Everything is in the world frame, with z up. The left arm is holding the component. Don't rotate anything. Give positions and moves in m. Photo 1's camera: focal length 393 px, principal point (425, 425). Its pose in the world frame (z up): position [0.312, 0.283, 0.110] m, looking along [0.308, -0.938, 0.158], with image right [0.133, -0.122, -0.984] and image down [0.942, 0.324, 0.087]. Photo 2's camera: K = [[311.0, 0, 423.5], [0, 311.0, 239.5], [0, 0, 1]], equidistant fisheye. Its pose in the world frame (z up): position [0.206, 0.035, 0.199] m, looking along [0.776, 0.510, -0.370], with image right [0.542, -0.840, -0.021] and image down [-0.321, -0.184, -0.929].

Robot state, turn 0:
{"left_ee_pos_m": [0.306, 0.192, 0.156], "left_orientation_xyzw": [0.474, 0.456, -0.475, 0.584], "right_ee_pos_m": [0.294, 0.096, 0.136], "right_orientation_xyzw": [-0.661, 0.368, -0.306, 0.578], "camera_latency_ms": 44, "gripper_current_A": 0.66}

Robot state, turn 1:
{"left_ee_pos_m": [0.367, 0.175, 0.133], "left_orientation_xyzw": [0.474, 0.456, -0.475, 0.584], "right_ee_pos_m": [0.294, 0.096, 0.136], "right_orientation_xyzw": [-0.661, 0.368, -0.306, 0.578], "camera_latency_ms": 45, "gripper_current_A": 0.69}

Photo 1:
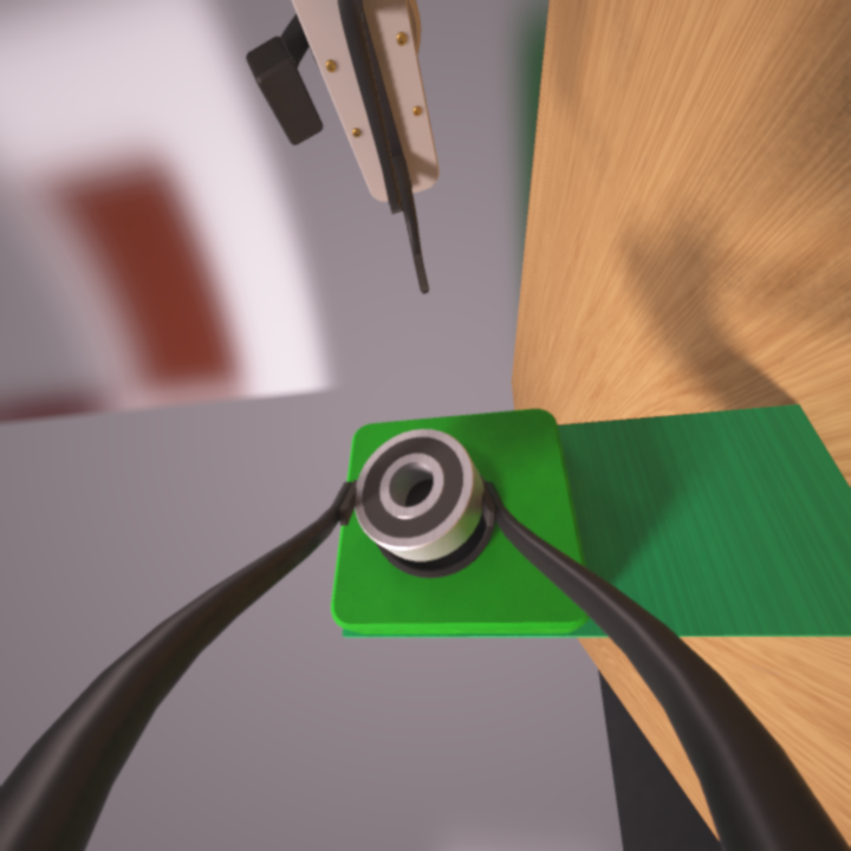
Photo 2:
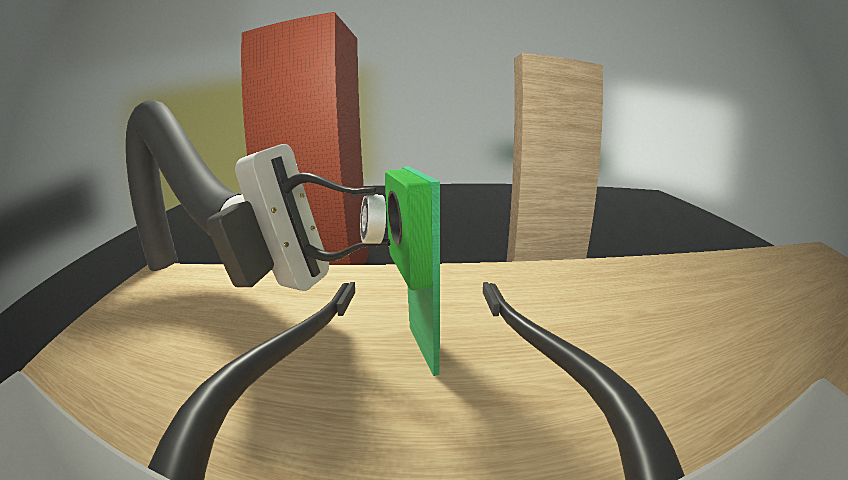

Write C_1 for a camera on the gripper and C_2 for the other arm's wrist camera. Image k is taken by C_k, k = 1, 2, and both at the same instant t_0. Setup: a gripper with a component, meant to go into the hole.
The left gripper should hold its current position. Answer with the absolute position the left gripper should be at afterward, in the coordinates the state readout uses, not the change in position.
[0.367, 0.175, 0.133]

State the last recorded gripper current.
0.69 A
